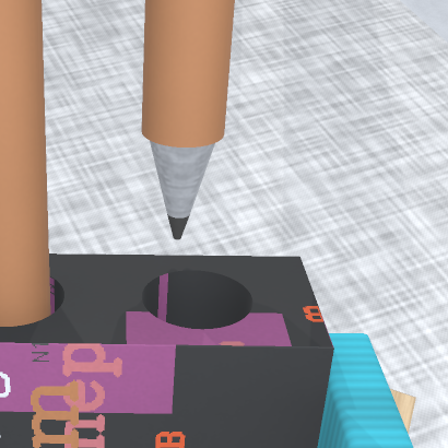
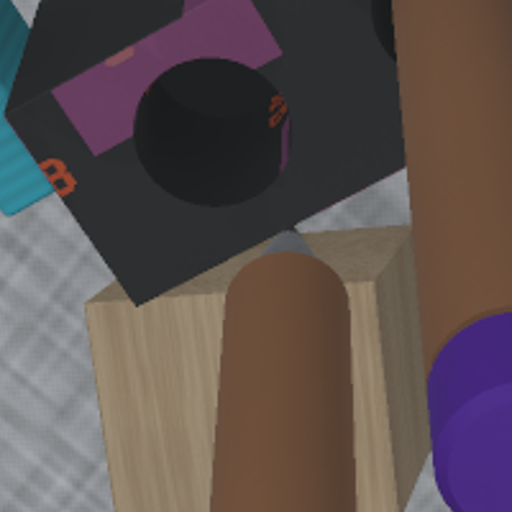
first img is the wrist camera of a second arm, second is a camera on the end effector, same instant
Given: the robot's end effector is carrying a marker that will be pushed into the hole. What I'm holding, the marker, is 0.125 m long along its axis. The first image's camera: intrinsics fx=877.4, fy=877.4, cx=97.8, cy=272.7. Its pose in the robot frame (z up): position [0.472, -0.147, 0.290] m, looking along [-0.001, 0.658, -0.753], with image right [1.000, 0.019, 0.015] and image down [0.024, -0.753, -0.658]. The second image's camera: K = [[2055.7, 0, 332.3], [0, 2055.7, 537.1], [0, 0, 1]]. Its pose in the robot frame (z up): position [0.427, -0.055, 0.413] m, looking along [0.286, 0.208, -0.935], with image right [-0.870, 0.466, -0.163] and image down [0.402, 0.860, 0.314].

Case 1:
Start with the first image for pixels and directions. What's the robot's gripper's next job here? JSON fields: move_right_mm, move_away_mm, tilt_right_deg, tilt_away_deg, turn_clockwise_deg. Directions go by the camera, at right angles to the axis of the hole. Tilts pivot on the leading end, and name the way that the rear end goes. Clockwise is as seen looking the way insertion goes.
{"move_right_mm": 4.1, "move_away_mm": -12.6, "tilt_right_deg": 0, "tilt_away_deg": 0, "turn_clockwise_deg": 0}
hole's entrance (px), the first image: [197, 298]
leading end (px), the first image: [177, 238]
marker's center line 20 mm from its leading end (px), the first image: [182, 132]
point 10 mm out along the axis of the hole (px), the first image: [200, 245]
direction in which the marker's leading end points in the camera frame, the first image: [0.00, 0.86, 0.51]
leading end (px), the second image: [288, 228]
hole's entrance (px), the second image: [212, 133]
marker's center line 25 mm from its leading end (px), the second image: [286, 329]
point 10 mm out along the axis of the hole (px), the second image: [209, 169]
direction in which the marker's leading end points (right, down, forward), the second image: [-0.01, -0.56, 0.83]
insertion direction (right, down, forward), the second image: [-0.01, -0.56, 0.83]
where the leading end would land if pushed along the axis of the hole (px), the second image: [289, 211]
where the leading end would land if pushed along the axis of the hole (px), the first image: [176, 259]
